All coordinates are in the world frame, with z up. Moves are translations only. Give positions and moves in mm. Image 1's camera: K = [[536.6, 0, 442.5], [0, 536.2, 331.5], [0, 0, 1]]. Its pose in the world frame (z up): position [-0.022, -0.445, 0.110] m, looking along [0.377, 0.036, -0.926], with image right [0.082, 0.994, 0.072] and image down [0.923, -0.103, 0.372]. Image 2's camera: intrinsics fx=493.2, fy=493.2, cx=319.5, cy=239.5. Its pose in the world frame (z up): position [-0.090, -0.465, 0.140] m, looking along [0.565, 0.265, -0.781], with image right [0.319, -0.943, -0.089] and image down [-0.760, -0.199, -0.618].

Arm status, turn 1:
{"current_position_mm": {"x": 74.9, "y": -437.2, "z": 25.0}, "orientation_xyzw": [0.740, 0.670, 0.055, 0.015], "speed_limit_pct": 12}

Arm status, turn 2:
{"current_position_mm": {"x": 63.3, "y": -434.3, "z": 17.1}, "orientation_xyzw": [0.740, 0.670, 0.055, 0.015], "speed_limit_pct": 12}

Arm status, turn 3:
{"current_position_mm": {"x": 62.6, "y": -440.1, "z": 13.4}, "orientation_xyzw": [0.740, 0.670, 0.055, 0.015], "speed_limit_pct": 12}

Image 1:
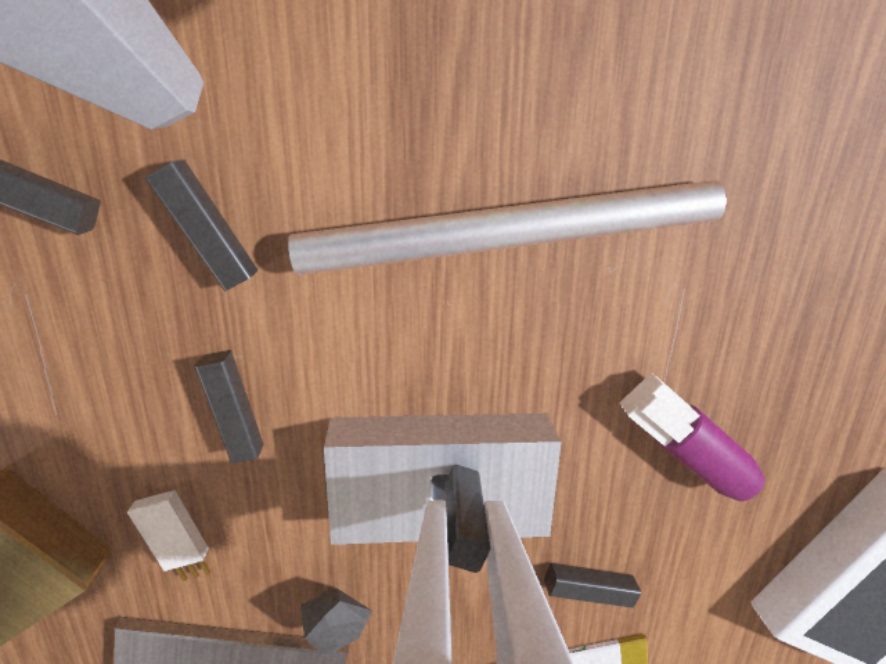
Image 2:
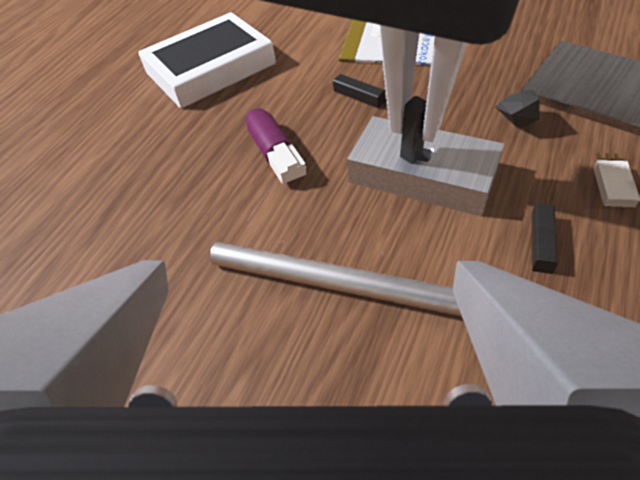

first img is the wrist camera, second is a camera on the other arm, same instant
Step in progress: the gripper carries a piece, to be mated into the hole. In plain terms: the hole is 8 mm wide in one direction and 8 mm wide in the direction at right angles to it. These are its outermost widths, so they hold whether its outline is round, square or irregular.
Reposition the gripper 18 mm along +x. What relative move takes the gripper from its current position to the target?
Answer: {"x": 18.0, "y": 0.0, "z": 0.0}

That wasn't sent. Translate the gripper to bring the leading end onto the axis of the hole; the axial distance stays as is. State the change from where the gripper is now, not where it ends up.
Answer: {"x": 2.7, "y": -3.9, "z": 0.0}

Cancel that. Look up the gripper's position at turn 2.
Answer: {"x": 63.3, "y": -434.3, "z": 17.1}
